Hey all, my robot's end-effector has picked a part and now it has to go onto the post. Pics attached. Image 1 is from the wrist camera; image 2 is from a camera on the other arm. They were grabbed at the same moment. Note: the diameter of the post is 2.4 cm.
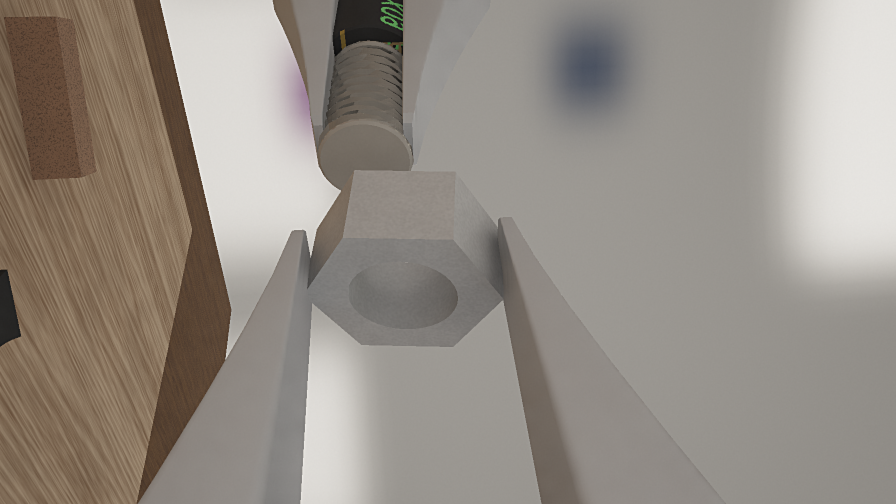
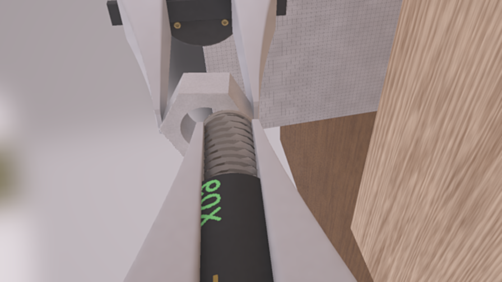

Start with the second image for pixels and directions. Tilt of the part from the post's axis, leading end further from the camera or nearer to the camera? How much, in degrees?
nearer, 5°
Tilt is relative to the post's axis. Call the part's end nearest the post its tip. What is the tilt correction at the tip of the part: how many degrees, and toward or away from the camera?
5° away from the camera
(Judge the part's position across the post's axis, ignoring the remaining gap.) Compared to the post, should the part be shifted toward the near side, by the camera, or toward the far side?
Toward the near side, 10.6 mm.
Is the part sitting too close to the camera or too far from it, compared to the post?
Too far
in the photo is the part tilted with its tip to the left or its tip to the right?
left
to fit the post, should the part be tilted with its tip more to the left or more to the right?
right
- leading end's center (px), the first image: (409, 229)
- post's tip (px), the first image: (365, 162)
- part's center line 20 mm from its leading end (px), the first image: (403, 295)
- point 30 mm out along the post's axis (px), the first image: (359, 246)
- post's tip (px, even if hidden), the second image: (228, 130)
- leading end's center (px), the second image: (206, 129)
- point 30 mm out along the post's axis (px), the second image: (225, 91)
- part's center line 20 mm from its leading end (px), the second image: (209, 107)
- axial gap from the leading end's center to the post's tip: 13.8 mm
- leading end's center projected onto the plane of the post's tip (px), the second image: (206, 149)
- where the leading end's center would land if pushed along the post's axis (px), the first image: (409, 193)
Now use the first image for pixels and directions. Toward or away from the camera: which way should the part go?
Toward the camera
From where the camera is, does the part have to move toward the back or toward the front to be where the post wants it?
front
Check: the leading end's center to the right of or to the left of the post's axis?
right
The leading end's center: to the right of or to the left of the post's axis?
right
